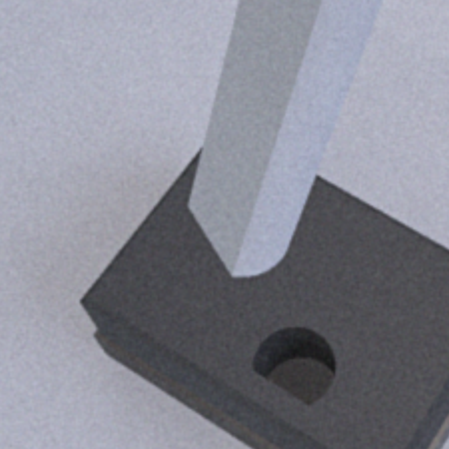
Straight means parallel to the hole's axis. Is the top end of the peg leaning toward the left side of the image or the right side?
Right side
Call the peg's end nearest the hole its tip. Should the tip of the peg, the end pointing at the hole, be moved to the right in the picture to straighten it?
Yes
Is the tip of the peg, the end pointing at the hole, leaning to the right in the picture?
No
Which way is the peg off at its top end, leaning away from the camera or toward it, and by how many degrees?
Away from the camera, 3.5°
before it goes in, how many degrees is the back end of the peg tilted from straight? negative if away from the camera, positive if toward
-3.5°
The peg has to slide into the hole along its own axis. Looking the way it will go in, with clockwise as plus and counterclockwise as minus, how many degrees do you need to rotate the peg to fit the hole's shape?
-24.6°
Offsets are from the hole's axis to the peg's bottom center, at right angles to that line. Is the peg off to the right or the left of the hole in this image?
The left
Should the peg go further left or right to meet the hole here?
right
